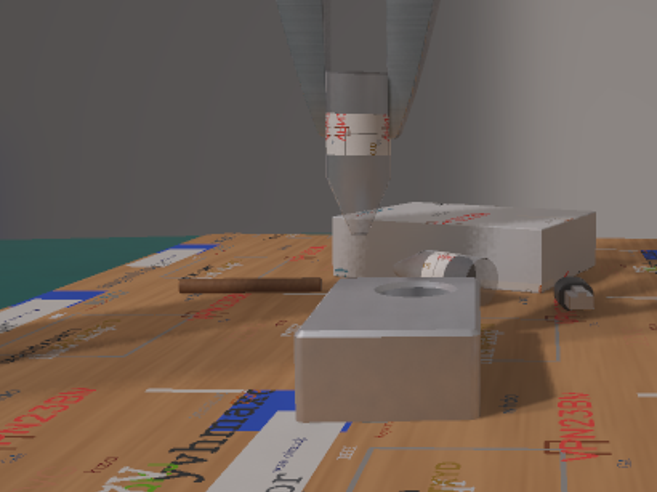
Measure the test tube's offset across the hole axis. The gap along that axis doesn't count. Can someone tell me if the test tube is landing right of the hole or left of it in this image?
It's landing left of it.
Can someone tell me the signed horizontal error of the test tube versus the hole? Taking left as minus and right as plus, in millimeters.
-21 mm
